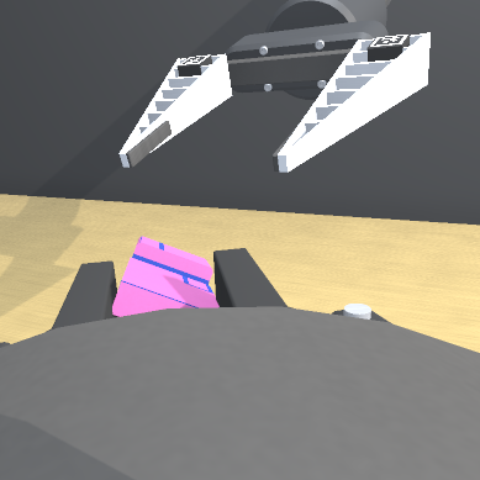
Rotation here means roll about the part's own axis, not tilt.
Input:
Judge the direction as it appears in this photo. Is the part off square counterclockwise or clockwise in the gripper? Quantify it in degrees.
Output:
25.5 degrees clockwise

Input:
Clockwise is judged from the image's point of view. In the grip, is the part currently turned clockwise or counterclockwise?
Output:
clockwise

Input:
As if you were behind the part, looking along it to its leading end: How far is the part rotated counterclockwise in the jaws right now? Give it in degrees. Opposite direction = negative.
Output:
-25.5

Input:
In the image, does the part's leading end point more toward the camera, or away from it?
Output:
away
